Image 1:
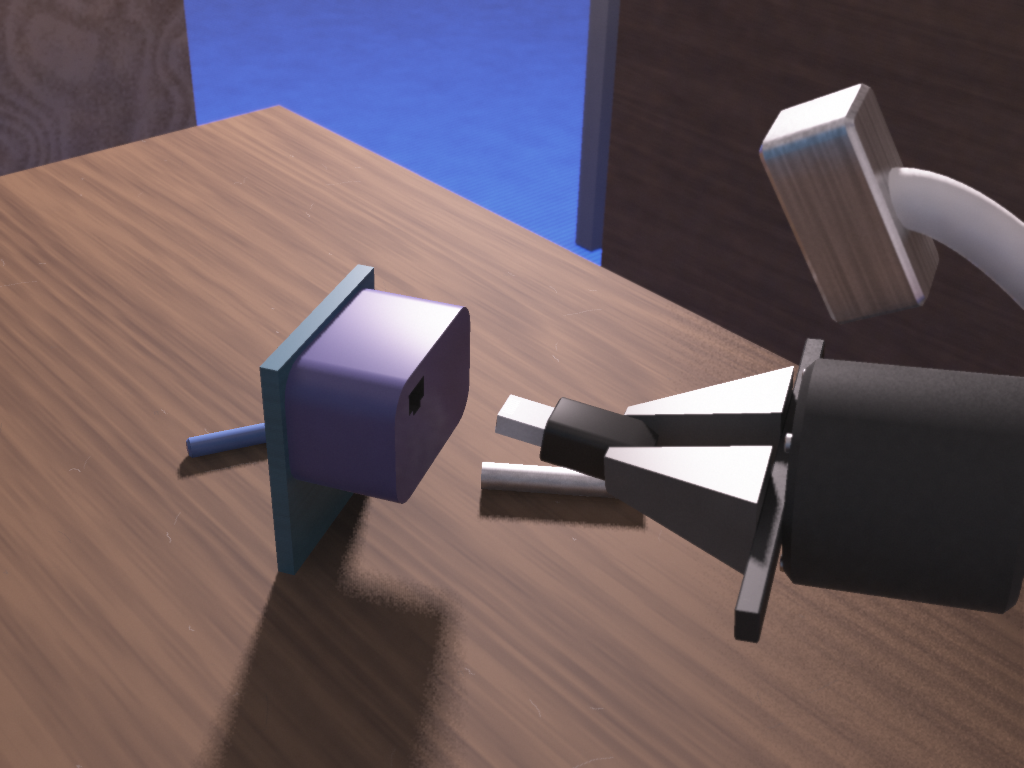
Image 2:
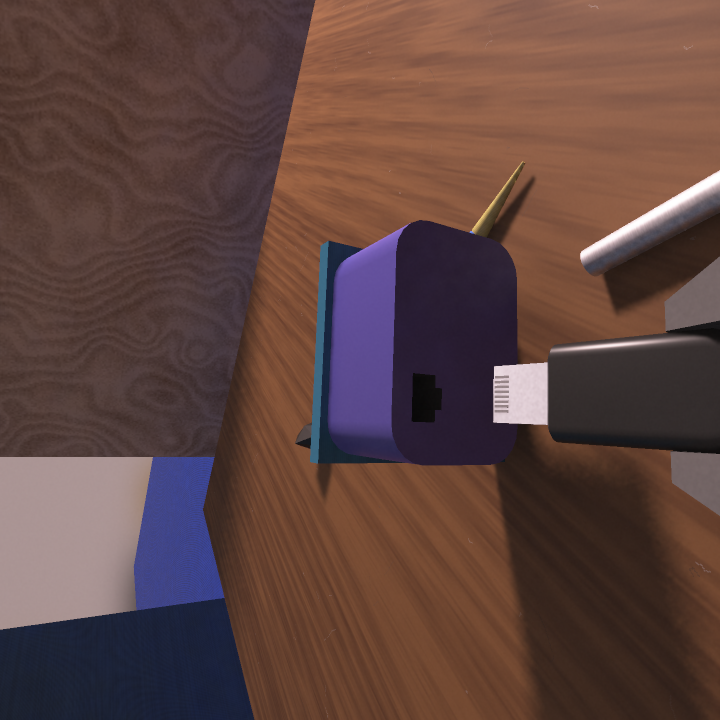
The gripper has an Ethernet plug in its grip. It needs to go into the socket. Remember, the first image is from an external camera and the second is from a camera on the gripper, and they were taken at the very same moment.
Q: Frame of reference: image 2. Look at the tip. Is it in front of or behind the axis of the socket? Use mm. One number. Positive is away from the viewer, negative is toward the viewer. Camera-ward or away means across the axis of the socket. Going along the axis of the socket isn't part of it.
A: 0
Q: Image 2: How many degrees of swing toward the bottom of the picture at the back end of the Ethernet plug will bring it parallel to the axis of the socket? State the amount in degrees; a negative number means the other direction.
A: -1
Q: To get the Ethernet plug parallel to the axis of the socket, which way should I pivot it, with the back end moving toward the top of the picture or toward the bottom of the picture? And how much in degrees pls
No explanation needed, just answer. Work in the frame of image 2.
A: up, 1 degree
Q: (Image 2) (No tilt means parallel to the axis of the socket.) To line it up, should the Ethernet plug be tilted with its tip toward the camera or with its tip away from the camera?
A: Tilt it 6° with its tip away from the camera.
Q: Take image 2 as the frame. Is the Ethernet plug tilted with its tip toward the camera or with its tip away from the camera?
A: It's tilted 6° with its tip toward the camera.
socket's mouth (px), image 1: (416, 395)
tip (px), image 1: (502, 413)
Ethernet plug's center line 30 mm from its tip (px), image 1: (598, 442)
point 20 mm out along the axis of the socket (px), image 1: (479, 408)
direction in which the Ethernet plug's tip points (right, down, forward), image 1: [-0.94, -0.28, 0.20]
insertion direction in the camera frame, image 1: [-0.95, -0.19, 0.25]
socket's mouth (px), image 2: (423, 398)
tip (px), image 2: (503, 395)
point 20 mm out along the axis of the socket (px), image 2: (478, 395)
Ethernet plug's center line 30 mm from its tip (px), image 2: (654, 393)
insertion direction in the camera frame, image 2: [-0.50, 0.09, 0.86]
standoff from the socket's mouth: 27 mm
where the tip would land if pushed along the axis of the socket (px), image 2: (423, 398)
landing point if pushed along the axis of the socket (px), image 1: (416, 395)
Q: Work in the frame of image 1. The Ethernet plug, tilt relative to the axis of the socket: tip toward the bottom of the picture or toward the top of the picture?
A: up
